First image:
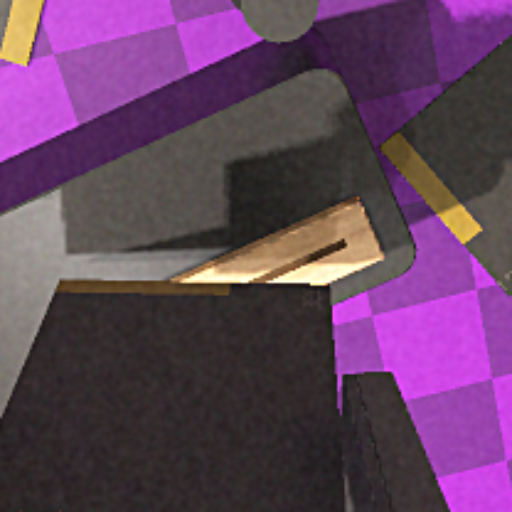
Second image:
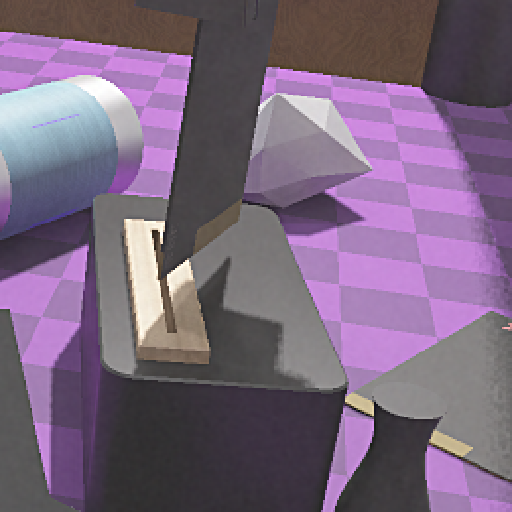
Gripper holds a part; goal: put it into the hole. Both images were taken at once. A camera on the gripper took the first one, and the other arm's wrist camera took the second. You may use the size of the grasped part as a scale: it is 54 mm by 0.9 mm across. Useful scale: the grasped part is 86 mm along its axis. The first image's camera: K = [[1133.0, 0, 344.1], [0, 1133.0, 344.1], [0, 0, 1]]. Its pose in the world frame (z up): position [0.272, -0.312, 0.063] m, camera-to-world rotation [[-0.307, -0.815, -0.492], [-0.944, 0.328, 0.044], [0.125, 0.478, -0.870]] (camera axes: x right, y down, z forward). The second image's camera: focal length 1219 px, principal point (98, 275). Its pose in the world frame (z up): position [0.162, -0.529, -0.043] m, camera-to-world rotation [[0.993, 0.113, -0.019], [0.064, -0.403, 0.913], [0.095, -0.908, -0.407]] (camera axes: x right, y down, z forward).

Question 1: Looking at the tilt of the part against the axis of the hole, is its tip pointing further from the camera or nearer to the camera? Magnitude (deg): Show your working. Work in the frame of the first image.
Tip at (196, 283)
50 mm back along its center line: (173, 414)
If it were straight, that would be at (199, 415)
The difference has a component of 2.0 px nearer to the camera
At about 5.22 px/mm, that's 2.0 / 5.22 = 0.4 mm
Its tail end leans asin(0.4 / 50) = 0° that way
Answer: 0°
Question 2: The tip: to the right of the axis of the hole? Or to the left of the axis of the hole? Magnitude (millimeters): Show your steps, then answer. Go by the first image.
Tip at (196, 283), hole at (225, 296)
Gap along the axis ≈ 6.1 mm
Pushed straight in, it lands at (195, 270)
Its miss has a component of 28.8 px to the left
Scale that way ≈ 4.85 px/mm
Offset = 28.8 / 4.85 = 5.9 mm
Answer: 5.9 mm left
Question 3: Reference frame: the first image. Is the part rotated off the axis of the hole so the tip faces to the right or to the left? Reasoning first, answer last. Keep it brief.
Tip at (196, 283)
50 mm back along its center line: (173, 414)
If it were straight, that would be at (199, 415)
The difference has a component of 26.1 px to the left
At about 6.21 px/mm, that's 26.1 / 6.21 = 4.2 mm
Its tail end leans asin(4.2 / 50) = 5° that way, so its tip points to the right
Answer: right
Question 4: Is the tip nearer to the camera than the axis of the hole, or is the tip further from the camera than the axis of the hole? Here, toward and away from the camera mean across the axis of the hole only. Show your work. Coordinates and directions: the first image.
The first image: tip at (196, 283), hole at (225, 296)
The second image: tip at (200, 248), hole at (162, 276)
Let g be the gap along the axis, d the offset away from the first image's camera, and s the offset to the right in the first image
s ≈ -5.9 mm
In the first image it looks -3.0 mm out along the axis: 0.44 g + 0.9 d + 0.03 s = -3.0
In the second image it looks 7.2 mm out along the axis: 0.92 g + 0.11 d - 0.39 s = 7.2
Solving: g = 6.1 mm, d = -6.1 mm
Answer: nearer
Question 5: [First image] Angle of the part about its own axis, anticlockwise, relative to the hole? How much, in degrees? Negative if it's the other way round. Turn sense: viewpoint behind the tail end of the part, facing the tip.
-25
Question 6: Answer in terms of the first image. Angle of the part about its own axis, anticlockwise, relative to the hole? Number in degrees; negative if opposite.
-25
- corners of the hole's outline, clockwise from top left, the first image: (107, 344), (342, 239), (346, 247), (112, 351)
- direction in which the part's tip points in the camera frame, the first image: [-0.04, -0.47, 0.88]
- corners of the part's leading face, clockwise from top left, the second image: (158, 278), (233, 222), (236, 223), (162, 279)
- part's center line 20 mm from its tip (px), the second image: (215, 161)
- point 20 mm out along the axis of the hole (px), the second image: (173, 191)
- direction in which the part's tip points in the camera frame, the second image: [-0.13, 0.93, 0.34]
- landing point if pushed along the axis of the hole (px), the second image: (197, 273)
